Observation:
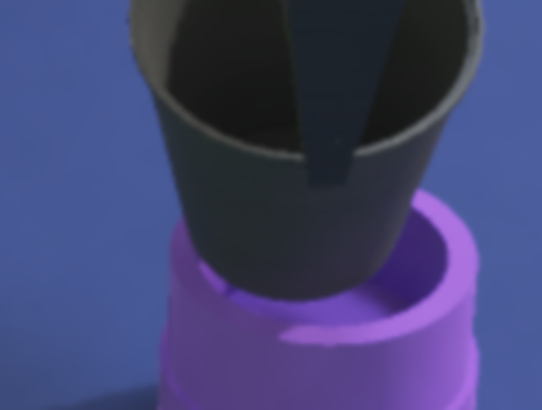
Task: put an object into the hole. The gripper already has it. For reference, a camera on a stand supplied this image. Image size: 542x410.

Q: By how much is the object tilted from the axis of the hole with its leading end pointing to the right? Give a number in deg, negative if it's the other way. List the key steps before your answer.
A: Leading end at (292, 212)
20 mm back along its center line: (296, 154)
If it were straight, that would be at (295, 131)
The difference has a component of 2.2 px to the right
At about 4.9 px/mm, that's 2.2 / 4.9 = 0.4 mm
Its tail end leans asin(0.4 / 20) = 1° that way, so its leading end points to the left
Final answer: -1

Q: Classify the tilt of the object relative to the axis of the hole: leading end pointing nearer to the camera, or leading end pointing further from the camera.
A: Further
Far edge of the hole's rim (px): (325, 181)
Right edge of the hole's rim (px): (449, 256)
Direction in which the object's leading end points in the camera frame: [-0.03, 0.65, 0.75]
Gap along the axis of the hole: 10.4 mm
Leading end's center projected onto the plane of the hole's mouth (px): (290, 253)
